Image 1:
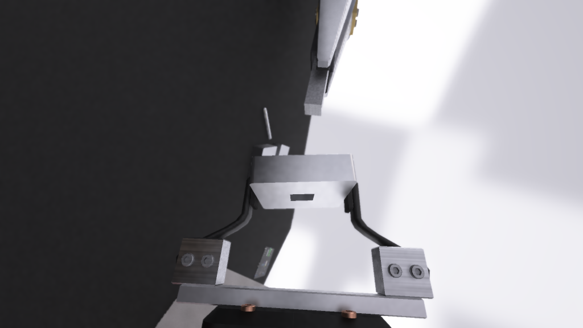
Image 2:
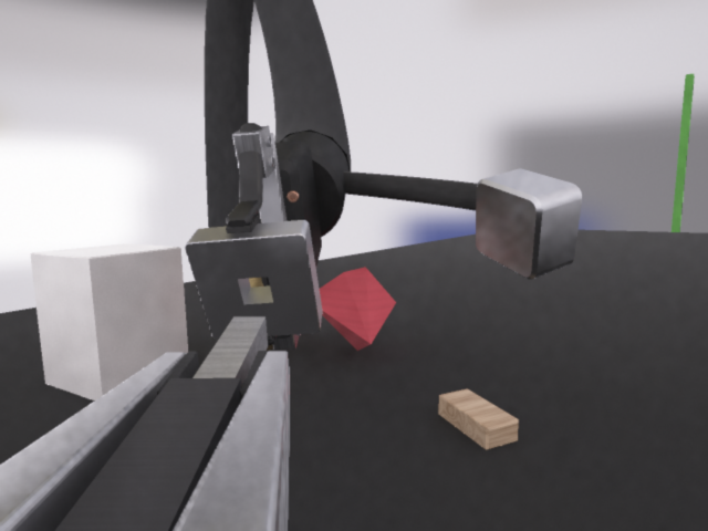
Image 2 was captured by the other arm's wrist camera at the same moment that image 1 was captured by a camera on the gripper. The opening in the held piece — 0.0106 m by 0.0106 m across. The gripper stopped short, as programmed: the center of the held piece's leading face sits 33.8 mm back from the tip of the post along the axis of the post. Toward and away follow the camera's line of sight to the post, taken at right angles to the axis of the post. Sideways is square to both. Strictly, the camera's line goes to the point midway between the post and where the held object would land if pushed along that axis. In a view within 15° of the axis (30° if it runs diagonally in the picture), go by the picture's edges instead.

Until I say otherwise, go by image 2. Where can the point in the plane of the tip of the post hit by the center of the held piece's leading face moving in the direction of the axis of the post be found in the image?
(228, 333)
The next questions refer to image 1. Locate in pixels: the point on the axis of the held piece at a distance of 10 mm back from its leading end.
(301, 194)
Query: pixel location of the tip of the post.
(312, 109)
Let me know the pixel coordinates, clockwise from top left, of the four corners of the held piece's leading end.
(250, 155), (353, 153), (336, 187), (264, 188)
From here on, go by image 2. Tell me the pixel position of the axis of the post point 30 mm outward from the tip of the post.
(271, 293)
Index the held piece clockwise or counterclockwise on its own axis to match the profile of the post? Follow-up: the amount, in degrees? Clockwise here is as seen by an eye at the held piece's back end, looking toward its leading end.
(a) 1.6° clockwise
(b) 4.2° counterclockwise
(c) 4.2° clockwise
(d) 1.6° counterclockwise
b
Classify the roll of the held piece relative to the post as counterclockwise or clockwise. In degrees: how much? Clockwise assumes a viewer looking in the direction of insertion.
4.2° clockwise
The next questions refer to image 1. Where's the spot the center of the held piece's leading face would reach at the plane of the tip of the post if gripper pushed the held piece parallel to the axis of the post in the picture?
(312, 117)
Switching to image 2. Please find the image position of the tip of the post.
(250, 331)
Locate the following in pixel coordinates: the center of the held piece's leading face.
(255, 290)
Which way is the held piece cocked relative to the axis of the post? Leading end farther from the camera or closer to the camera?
farther
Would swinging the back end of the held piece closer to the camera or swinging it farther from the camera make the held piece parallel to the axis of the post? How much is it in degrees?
10.6° farther
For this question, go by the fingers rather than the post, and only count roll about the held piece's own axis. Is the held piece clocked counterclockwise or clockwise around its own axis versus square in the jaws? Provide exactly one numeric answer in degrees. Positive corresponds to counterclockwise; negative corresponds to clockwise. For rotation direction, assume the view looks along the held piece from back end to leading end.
-0.7
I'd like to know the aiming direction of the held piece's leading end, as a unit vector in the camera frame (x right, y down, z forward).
[-0.01, 0.49, -0.87]
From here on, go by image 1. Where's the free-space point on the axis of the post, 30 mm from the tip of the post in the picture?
(302, 161)
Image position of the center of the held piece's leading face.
(301, 174)
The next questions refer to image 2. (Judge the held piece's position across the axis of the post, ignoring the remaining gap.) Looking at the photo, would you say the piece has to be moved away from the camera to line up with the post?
No
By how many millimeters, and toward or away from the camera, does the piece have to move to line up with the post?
3.7 mm toward the camera.
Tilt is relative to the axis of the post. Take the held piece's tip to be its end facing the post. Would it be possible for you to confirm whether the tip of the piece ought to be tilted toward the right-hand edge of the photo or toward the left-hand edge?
It ought to be tilted toward the left-hand edge.
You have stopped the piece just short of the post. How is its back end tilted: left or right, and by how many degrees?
Left, 6.5°
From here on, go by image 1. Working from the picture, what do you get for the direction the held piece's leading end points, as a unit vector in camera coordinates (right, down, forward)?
[-0.02, -0.90, 0.43]
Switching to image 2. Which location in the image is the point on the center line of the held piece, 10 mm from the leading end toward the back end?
(261, 276)
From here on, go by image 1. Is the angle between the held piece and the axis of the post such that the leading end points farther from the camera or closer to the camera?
farther
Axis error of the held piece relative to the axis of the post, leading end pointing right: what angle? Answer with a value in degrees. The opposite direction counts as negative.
-12.3
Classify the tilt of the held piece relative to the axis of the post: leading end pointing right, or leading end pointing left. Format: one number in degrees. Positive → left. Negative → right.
12.3
